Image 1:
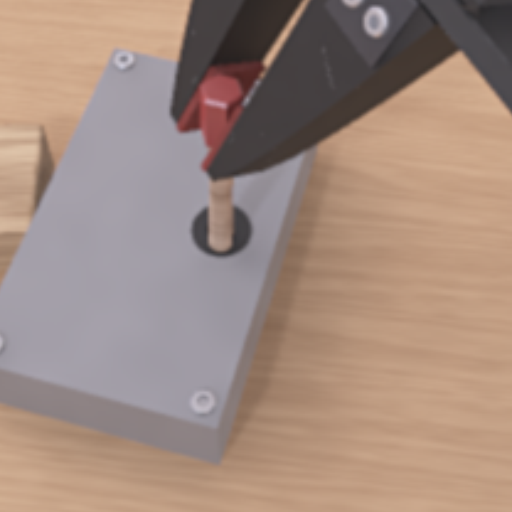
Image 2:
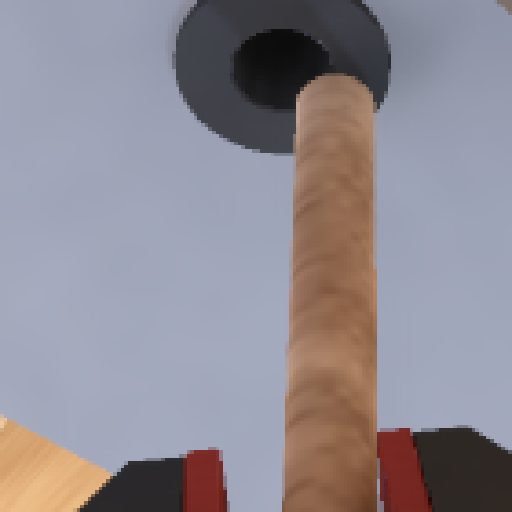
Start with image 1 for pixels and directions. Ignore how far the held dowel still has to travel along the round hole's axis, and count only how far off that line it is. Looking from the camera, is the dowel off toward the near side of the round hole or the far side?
Near side
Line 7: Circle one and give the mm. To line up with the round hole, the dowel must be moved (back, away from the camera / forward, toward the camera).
Back, away from the camera, 5.0 mm
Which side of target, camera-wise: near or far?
Near.
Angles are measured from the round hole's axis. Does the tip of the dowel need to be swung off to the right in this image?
Yes.
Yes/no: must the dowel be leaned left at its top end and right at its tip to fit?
yes
